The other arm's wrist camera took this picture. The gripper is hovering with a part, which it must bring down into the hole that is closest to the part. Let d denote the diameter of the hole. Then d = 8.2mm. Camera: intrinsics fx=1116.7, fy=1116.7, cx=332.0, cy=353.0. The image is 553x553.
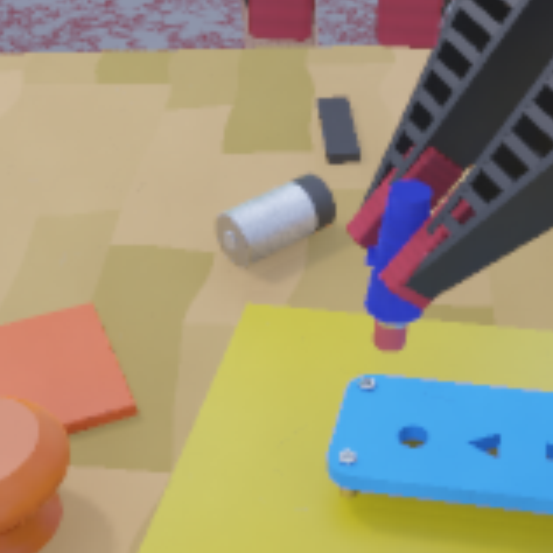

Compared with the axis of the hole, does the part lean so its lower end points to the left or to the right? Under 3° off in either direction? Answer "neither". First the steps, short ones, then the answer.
Lower end at (388, 342)
30 mm back along its center line: (403, 239)
If it were straight, that would be at (388, 237)
The difference has a component of 14.8 px to the right
At about 4.47 px/mm, that's 14.8 / 4.47 = 3.3 mm
Its rear end leans asin(3.3 / 30) = 6° that way, so its lower end points to the left
Answer: left
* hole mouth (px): (413, 436)
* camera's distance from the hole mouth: 28.8 cm
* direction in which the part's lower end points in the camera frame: [-0.08, 0.76, 0.65]
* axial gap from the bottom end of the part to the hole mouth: 29.5 mm
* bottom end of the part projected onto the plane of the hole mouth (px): (389, 432)
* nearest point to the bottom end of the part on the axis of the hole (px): (415, 346)
